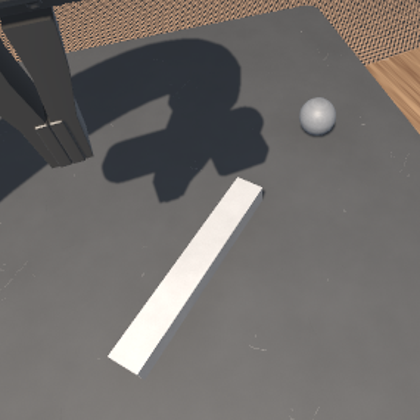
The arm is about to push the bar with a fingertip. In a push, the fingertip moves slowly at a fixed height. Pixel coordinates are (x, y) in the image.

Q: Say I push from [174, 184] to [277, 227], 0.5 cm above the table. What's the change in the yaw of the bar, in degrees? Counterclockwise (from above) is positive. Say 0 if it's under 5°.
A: -35
